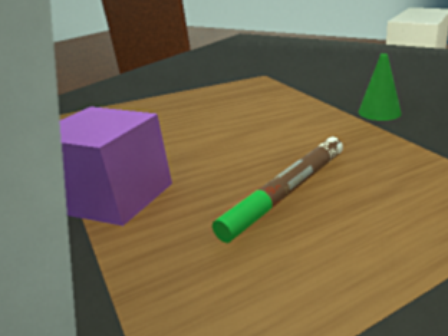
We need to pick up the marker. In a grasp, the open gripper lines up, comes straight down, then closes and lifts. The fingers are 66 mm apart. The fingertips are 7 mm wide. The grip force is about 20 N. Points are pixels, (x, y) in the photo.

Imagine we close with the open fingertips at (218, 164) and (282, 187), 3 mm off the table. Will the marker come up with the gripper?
No
